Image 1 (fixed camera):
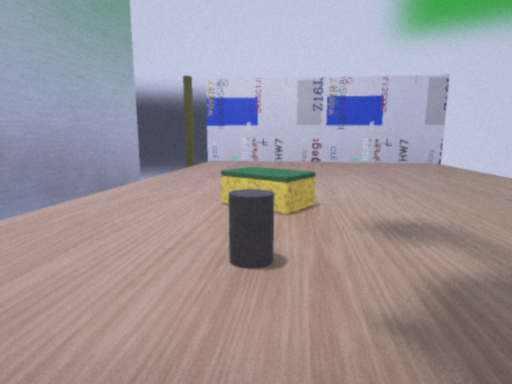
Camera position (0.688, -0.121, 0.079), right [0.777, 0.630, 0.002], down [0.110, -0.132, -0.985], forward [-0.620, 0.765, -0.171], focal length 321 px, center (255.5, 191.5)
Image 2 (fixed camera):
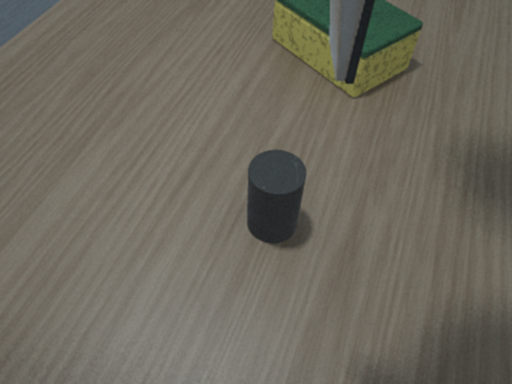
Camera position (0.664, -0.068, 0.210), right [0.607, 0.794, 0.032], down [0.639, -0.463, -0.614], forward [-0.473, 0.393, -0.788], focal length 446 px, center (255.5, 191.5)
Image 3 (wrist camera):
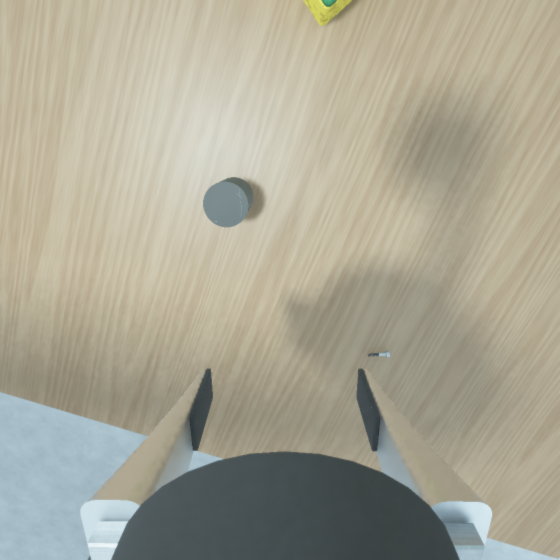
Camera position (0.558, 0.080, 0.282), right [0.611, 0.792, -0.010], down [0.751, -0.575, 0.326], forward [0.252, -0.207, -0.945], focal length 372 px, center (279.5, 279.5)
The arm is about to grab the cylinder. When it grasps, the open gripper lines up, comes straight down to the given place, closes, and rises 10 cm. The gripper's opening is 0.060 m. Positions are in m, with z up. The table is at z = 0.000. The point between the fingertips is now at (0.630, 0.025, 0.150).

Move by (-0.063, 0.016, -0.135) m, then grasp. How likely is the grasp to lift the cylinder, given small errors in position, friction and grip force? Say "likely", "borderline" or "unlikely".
likely

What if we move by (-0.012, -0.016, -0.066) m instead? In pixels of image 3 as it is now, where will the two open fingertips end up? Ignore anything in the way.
(199, 316) and (302, 316)

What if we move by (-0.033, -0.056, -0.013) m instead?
(78, 380) and (209, 380)
